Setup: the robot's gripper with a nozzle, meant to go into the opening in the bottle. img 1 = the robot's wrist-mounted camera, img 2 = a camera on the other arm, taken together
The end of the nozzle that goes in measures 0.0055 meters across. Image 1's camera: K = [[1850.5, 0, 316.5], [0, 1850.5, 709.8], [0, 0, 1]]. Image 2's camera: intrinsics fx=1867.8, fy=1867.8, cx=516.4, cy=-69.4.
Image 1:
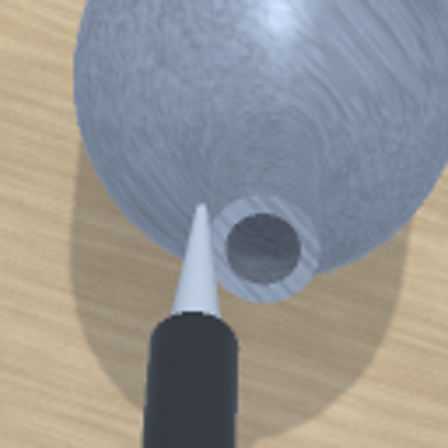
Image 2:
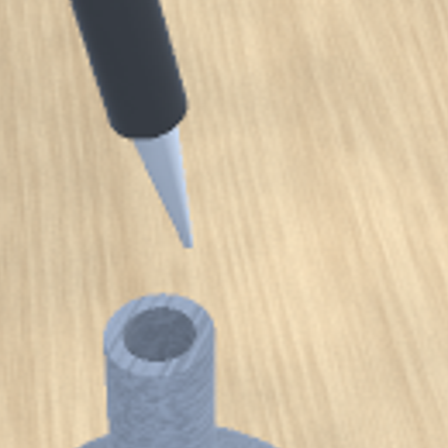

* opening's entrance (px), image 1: (263, 249)
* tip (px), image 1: (201, 208)
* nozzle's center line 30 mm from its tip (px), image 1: (191, 398)
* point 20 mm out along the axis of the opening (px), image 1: (260, 334)
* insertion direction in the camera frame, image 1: [-0.01, -0.61, 0.79]
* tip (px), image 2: (188, 245)
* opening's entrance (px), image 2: (159, 334)
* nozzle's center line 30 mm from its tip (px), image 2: (133, 62)
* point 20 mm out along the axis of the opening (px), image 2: (155, 203)
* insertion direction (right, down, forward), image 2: [-0.09, 0.81, 0.58]
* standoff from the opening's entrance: 5 mm
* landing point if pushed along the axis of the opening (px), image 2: (189, 277)
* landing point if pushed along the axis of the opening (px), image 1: (203, 188)
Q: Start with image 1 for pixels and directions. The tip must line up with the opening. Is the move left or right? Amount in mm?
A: right, 7 mm
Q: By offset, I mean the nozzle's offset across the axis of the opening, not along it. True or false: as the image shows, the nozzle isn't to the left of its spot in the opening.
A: False
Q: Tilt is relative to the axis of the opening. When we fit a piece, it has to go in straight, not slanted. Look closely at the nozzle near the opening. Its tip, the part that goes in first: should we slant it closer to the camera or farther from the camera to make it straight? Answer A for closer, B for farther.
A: B
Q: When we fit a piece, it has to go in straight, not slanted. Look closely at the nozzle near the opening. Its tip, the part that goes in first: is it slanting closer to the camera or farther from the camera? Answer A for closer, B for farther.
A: A
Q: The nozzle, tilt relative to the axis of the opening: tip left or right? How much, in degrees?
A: left, 1.1°
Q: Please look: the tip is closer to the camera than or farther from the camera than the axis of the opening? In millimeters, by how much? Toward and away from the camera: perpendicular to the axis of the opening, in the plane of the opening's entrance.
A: closer, 6 mm
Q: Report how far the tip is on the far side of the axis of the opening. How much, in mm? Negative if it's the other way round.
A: -6
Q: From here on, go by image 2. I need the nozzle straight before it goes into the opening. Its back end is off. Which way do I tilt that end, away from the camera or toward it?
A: Away from the camera.
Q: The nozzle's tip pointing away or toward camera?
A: away
